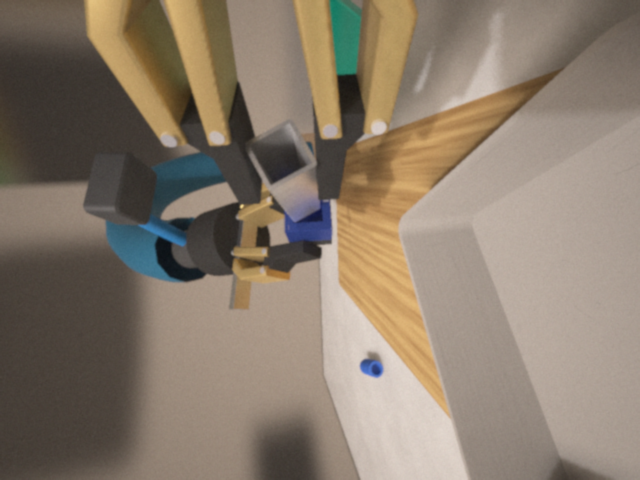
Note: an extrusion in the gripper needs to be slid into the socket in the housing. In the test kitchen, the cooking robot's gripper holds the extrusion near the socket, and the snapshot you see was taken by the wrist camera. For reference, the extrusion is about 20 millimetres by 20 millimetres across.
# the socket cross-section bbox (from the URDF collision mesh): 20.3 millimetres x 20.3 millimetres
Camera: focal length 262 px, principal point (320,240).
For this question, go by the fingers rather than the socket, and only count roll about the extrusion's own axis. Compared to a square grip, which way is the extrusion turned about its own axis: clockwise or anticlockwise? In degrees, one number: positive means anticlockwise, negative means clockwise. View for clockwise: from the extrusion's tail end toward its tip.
26

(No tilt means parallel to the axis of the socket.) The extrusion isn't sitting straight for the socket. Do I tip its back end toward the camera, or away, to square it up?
Away

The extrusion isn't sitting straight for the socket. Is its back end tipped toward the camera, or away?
Toward

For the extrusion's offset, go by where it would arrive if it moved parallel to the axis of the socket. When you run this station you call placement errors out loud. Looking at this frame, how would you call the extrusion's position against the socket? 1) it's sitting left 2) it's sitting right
1

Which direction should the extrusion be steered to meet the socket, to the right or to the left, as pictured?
It should be steered to the right.

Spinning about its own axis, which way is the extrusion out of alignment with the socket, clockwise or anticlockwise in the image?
It's out anticlockwise.

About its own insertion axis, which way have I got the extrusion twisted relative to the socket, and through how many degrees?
Counterclockwise, through 26 degrees.
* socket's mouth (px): (307,208)
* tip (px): (300,202)
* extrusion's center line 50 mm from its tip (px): (290,178)
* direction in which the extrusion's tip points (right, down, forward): [0.02, 0.07, 1.00]
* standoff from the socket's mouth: 10.0 mm
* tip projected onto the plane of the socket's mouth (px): (301,208)
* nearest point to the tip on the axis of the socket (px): (306,202)
